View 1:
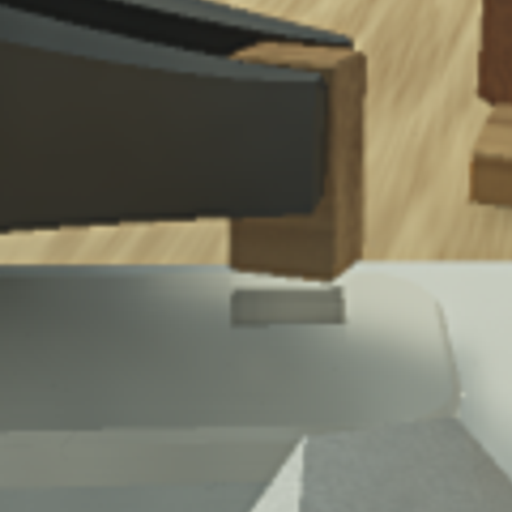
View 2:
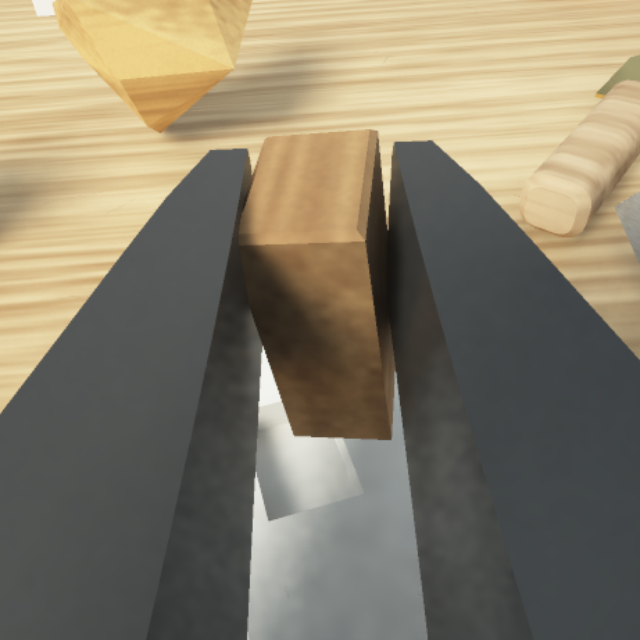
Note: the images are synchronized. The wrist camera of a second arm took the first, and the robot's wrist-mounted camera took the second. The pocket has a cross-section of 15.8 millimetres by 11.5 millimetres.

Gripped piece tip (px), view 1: (296, 267)
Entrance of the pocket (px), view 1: (288, 305)
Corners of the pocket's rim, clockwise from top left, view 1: (231, 287), (343, 286), (347, 324), (230, 325)
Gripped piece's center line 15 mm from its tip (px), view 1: (297, 158)
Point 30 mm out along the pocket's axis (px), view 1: (292, 104)
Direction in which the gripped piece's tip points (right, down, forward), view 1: [-0.03, 0.98, 0.20]
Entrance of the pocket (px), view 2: (298, 450)
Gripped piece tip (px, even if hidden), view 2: (349, 384)
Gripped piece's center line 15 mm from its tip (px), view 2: (331, 296)
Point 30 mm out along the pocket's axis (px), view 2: (280, 265)
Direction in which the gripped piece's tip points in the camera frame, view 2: [0.17, 0.69, 0.70]
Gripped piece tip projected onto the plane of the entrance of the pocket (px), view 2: (348, 430)
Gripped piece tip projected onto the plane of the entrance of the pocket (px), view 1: (295, 328)
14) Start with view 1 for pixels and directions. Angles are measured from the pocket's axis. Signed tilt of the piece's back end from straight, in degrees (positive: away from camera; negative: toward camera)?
+7°
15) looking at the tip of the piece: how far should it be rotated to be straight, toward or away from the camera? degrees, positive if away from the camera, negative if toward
+7°
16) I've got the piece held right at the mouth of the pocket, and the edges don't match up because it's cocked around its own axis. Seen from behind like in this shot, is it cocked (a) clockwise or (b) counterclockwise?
a
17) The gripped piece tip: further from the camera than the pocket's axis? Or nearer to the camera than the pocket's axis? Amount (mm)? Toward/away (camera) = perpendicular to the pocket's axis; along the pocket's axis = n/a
7 mm nearer
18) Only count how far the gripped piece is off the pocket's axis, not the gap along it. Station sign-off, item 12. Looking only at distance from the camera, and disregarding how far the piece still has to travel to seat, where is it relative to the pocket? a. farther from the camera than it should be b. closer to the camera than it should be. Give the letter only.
b
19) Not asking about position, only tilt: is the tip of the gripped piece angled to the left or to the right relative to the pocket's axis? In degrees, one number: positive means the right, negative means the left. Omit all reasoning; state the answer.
1
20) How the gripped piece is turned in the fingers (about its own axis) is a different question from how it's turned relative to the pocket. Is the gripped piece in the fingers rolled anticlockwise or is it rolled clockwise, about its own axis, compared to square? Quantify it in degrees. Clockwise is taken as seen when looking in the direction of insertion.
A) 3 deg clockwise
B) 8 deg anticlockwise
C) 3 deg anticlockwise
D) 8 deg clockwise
D
